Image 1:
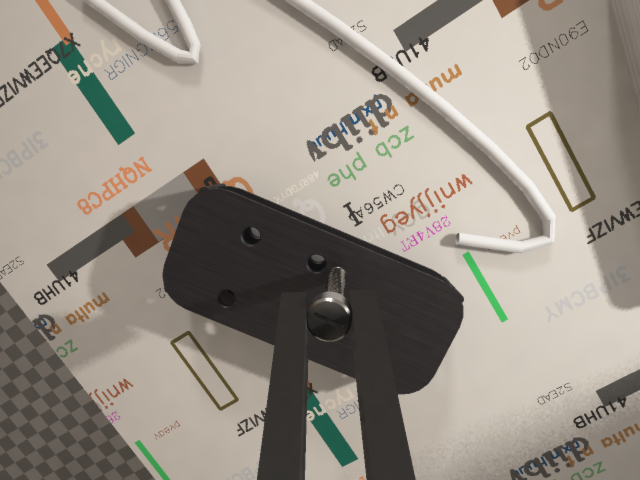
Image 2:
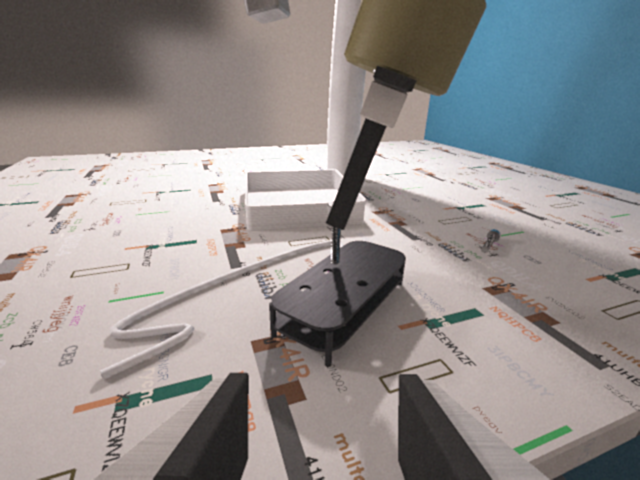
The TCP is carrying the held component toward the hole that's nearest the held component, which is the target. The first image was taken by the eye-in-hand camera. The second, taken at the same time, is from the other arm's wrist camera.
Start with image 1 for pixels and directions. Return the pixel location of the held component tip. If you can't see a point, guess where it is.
(338,274)
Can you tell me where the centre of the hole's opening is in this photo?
(316,263)
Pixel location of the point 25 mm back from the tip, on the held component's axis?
(334,291)
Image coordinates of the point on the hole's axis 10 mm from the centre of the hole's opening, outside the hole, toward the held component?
(315,269)
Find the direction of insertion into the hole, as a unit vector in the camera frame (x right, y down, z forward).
[0.04, -0.19, 0.98]
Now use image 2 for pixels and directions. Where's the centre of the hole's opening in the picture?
(328,271)
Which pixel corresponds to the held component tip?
(335,262)
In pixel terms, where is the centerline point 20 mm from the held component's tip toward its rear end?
(335,242)
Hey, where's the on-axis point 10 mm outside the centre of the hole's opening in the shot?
(328,260)
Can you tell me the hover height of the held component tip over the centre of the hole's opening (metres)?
0.0037
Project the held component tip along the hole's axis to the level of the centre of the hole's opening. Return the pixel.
(335,266)
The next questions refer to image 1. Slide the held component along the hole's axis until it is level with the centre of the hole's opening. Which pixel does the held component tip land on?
(338,272)
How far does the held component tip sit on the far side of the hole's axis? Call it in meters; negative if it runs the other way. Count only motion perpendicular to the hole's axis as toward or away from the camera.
0.0032
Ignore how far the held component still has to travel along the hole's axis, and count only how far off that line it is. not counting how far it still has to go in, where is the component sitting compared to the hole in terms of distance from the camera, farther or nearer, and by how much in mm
farther, 3.2 mm
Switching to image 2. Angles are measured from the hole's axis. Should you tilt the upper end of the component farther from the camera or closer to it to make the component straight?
farther
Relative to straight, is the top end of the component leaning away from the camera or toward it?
It leans 3 degrees toward the camera.
